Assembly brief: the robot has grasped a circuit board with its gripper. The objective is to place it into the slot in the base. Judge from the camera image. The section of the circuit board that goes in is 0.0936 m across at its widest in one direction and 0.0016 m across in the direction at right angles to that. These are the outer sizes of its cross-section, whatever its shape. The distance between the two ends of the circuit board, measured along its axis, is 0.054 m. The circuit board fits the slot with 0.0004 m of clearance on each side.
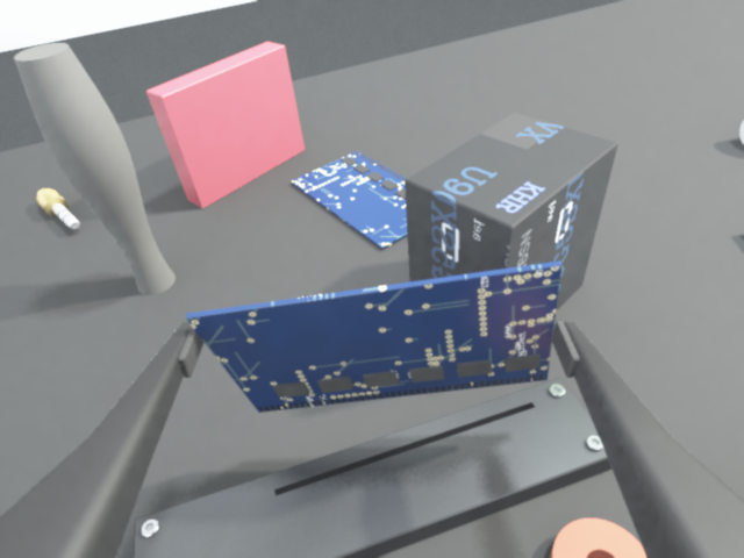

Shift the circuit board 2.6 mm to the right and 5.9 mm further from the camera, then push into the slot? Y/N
No. That move goes the wrong way. Swing the circuit board's back end 6° to the right and 7° further from the camera, pivoting on its leading end. Turn it 17° anticlockwise, as seen from its back end. Shift the circuit board 2.6 mm to the right and 5.9 mm nearer to the camera. Then slide it straight in.
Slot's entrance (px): [410, 446]
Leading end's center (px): [397, 395]
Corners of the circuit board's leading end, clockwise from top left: [266, 407], [538, 376], [539, 381], [265, 412]
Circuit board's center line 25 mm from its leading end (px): [384, 353]
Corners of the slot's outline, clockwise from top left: [279, 487], [527, 403], [531, 408], [280, 494]
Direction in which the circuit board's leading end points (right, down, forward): [0.19, 0.64, 0.74]
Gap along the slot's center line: 21.9 mm
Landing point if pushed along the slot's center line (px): [401, 431]
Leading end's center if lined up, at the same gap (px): [407, 410]
